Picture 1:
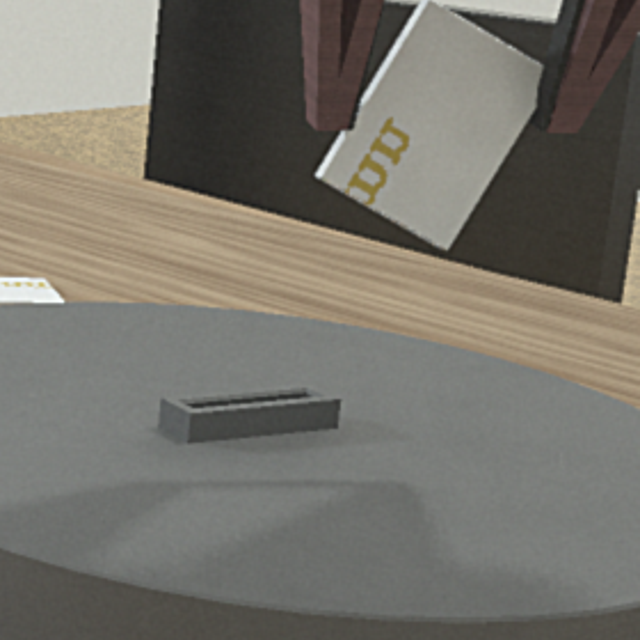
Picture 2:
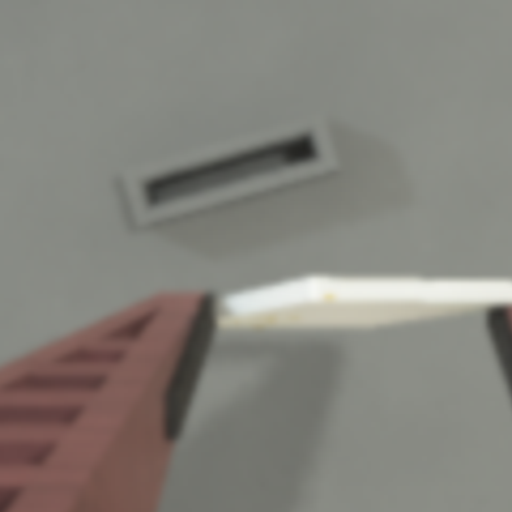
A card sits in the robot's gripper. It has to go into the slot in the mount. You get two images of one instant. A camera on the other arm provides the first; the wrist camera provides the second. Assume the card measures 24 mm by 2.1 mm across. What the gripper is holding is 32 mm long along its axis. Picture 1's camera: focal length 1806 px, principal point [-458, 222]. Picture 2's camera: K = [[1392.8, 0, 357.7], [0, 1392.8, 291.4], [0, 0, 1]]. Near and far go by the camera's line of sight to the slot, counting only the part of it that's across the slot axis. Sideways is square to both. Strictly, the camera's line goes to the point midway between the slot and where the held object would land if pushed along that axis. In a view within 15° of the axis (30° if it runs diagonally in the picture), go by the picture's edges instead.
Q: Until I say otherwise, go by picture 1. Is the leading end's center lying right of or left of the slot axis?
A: right

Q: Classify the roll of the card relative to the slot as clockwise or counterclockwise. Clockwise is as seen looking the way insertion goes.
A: clockwise

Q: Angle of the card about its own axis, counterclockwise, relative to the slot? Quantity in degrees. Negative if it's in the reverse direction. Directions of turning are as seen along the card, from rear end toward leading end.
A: -16
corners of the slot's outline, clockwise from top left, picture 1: [182, 400], [306, 389], [319, 395], [194, 407]
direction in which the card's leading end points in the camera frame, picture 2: [-0.48, 0.10, 0.87]
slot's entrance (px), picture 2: [230, 170]
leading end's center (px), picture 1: [380, 213]
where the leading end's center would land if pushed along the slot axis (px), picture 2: [293, 309]
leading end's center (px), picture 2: [279, 316]

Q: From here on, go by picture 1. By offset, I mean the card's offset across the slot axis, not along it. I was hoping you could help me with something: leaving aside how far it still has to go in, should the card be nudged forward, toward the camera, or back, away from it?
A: back

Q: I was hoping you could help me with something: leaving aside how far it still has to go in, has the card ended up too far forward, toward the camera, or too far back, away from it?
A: forward
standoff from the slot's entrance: 3.8 cm
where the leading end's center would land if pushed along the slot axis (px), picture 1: [353, 439]
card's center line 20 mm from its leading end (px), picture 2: [362, 301]

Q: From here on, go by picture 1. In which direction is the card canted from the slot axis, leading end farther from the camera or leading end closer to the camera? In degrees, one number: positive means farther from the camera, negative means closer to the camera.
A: -18
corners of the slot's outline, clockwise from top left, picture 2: [142, 182], [311, 134], [317, 157], [149, 205]
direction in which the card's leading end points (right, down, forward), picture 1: [-0.49, 0.87, 0.10]

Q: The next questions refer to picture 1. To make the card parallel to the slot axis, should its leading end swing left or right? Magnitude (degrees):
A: 23° right

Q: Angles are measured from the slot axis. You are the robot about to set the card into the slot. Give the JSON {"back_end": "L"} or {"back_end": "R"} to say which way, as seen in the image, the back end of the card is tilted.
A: {"back_end": "R"}
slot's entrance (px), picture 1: [251, 398]
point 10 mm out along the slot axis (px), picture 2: [224, 164]

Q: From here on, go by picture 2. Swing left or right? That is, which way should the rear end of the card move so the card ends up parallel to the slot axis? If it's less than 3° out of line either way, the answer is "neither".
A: left

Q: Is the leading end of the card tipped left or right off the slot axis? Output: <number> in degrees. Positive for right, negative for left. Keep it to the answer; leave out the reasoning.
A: -29

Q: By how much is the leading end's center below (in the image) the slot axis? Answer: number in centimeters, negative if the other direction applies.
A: 2.0

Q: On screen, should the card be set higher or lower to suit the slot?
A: higher
